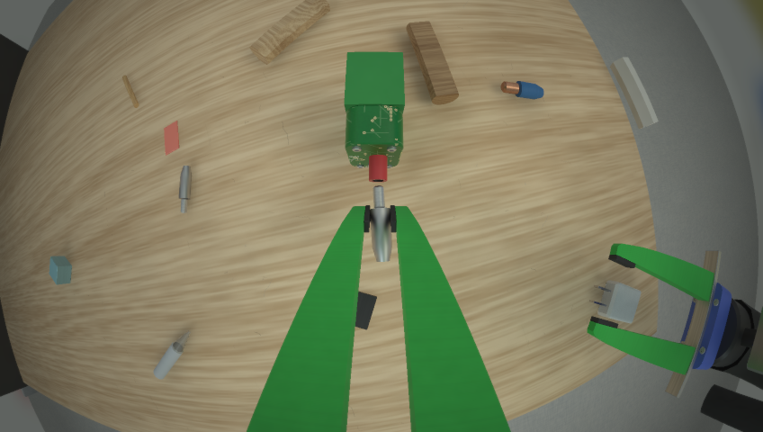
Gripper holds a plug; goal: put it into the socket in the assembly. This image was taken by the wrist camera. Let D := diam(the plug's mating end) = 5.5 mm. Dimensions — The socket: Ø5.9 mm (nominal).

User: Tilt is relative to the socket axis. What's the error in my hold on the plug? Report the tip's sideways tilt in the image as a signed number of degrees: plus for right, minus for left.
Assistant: -3.9°
